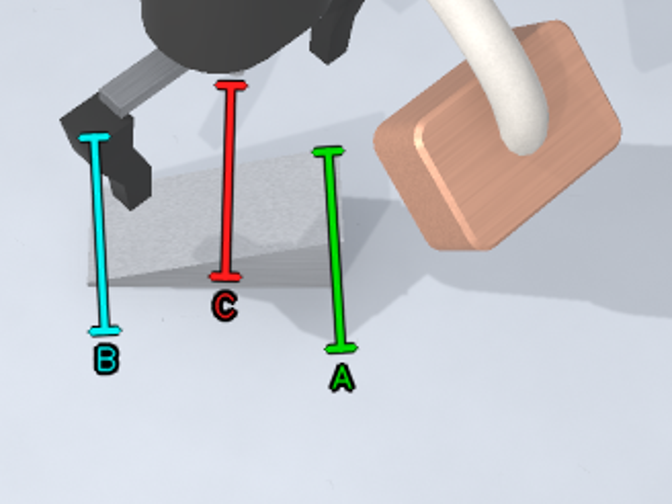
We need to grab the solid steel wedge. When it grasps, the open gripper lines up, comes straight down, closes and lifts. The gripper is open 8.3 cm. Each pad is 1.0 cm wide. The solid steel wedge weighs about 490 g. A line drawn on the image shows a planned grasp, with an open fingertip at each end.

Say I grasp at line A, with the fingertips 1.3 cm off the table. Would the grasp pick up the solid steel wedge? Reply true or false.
true
